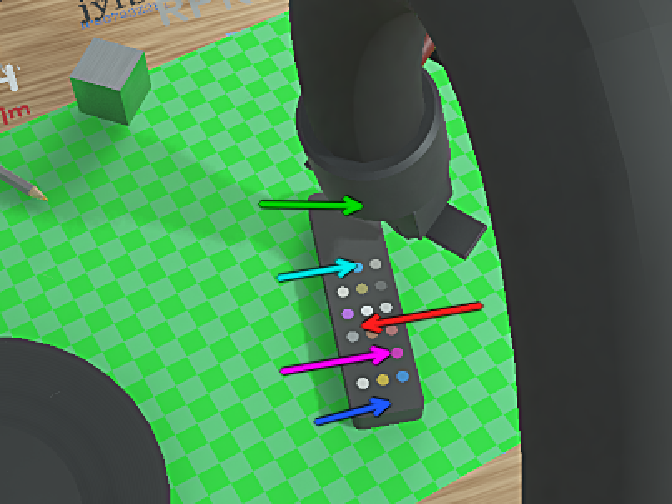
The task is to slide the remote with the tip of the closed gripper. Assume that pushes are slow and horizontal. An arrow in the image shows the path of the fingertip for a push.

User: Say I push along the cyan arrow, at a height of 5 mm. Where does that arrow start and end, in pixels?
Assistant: From (279, 278) to (352, 265)

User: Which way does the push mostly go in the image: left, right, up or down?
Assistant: right

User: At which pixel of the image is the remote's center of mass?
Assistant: (363, 301)

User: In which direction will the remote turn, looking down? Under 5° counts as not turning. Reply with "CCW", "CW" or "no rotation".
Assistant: CW
